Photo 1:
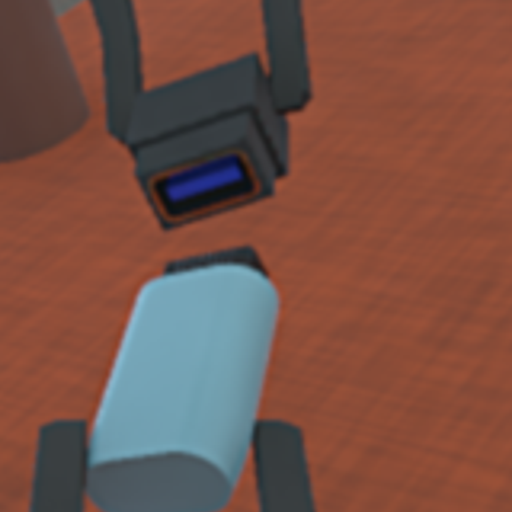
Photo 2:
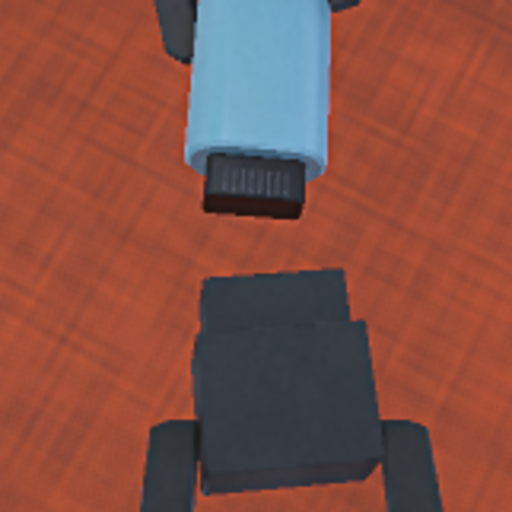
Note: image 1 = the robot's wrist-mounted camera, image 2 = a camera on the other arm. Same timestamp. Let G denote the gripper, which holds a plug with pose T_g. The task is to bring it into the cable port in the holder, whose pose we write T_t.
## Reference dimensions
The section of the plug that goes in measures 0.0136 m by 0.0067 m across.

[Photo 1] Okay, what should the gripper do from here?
Tilt the plug's tail end 6.9° right and 6.9° toward the camera, pivoting on its tip. Move the plug 3 mm left and 5 mm toward the camera. Then push it straight in.
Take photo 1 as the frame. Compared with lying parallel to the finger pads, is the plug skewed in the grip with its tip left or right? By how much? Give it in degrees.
Right, 12.9°
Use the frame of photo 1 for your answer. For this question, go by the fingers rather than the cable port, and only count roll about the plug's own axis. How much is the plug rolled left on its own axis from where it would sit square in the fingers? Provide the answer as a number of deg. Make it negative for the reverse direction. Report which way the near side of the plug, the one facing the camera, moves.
25.5
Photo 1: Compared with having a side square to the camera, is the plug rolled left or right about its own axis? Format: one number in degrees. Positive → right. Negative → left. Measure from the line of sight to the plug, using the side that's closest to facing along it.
-35.3
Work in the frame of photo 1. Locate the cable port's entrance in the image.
[203, 186]
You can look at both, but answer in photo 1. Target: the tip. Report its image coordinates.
[216, 270]
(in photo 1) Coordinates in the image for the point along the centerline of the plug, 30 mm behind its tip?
[171, 435]
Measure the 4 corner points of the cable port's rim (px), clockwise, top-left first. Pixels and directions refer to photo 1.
[149, 181], [239, 150], [258, 191], [169, 220]
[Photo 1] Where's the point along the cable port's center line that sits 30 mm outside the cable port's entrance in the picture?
[189, 312]
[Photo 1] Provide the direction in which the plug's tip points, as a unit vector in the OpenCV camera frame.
[0.23, -0.53, 0.82]
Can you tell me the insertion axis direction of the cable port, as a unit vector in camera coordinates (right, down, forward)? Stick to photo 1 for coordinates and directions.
[0.10, -0.44, 0.89]
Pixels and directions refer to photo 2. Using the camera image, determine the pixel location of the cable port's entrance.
[269, 285]
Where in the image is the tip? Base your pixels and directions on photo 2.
[252, 207]
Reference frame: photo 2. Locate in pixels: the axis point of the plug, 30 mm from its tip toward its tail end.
[264, 20]
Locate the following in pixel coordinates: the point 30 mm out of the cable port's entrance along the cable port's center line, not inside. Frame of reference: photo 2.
[245, 75]
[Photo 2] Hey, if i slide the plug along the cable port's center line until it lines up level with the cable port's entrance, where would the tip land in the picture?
[262, 299]
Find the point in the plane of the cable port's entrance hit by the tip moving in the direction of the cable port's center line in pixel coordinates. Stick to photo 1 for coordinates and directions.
[221, 218]
